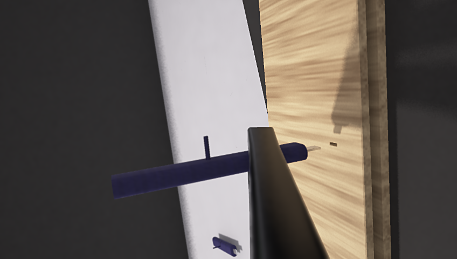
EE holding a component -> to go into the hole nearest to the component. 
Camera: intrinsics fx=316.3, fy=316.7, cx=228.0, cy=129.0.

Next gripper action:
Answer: It's lined up and straight, so push it straight in.
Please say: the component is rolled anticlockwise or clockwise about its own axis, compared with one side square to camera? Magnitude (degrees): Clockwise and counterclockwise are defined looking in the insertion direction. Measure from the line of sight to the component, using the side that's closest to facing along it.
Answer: Can't tell exactly from this view: probably between 28° clockwise and 7° anticlockwise. I'd look again from closer, or from another side.
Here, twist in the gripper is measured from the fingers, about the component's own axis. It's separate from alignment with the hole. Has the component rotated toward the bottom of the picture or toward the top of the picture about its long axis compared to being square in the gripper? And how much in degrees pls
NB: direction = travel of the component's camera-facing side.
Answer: Unclear from this view: probably between 37° up and 2° up. A closer look or another angle would help.
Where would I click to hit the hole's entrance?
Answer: (333, 144)
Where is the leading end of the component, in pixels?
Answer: (317, 147)
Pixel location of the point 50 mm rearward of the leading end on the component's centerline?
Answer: (205, 169)
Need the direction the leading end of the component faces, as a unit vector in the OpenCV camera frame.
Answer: [0.93, -0.14, 0.33]
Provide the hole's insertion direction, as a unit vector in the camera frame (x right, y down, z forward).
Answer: [0.93, -0.14, 0.33]
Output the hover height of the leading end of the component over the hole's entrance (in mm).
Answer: 8.0 mm
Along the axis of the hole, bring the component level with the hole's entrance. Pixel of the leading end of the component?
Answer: (333, 144)
